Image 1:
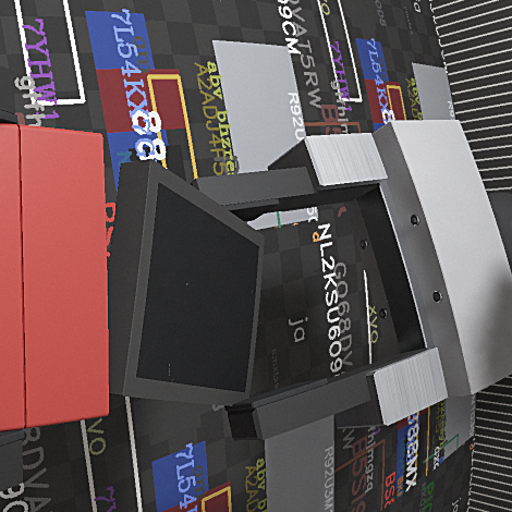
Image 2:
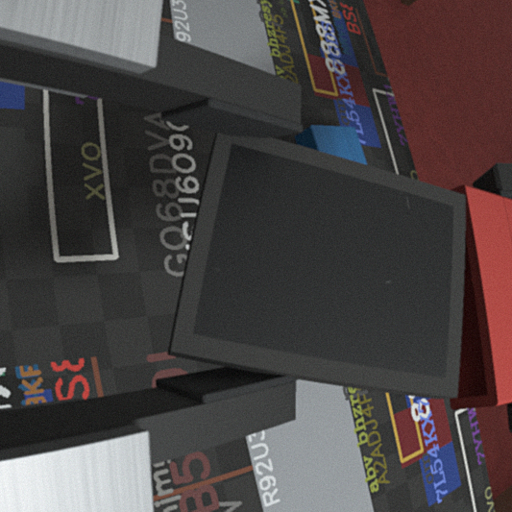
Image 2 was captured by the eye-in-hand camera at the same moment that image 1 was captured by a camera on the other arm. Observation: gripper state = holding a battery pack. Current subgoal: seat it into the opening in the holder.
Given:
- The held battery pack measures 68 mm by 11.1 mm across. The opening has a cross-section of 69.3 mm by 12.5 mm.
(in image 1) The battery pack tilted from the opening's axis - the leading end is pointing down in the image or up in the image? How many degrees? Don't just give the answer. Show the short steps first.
Leading end at (122, 273)
50 mm back along its center line: (204, 304)
If it were straight, that would be at (243, 270)
The difference has a component of 33.7 px down in the image
At about 2.96 px/mm, that's 33.7 / 2.96 = 11.4 mm
Its rear end leans asin(11.4 / 50) = 13° that way, so its leading end points up in the image
Final answer: Up, 13 deg
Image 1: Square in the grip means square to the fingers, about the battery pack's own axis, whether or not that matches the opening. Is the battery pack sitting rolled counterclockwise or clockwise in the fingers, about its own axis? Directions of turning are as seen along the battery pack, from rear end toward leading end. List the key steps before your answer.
Across its leading end, its midline runs from (106, 393) to (135, 160)
Square in the fingers, that would run from (136, 392) to (108, 169)
So it's rolled about 17° counterclockwise
Final answer: Counterclockwise
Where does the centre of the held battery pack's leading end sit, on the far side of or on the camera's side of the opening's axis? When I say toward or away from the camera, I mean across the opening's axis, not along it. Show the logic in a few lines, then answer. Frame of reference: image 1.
Image 1: leading end at (122, 273), opening at (86, 275)
Image 2: leading end at (454, 294), opening at (460, 297)
Let g be the gap along the axis, d the offset away from image 1's camera, and s the offset downward in image 1
s ≈ -0.3 mm
In image 1 it looks 10.1 mm out along the axis: 0.84 g - 0.54 d = 10.1
In image 2 it looks 1.9 mm out along the axis: 0.6 g + 0.78 d + 0.19 s = 1.9
Solving: g = 9.1 mm, d = -4.5 mm
Final answer: Camera's side
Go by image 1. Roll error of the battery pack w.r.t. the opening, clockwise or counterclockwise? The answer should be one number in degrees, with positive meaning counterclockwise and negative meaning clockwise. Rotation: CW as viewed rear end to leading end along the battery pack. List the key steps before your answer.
Across its leading end, its midline runs from (106, 393) to (135, 160)
Matched to the opening, that would run from (104, 393) to (137, 160)
So it's rolled about 2° clockwise
Final answer: -2
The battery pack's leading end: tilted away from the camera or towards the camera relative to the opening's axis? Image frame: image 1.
Towards
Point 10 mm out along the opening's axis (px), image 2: (442, 296)
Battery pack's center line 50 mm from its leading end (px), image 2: (310, 262)
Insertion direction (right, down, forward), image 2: [0.80, 0.11, 0.59]
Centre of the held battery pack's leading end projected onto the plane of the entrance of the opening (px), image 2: (470, 295)
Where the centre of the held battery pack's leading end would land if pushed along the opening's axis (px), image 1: (95, 273)
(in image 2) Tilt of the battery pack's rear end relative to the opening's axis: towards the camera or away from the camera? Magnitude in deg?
Away, 21 deg
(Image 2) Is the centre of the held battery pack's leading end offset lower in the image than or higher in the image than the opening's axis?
Higher
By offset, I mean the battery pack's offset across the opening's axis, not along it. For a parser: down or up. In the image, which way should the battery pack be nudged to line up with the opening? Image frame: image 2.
down
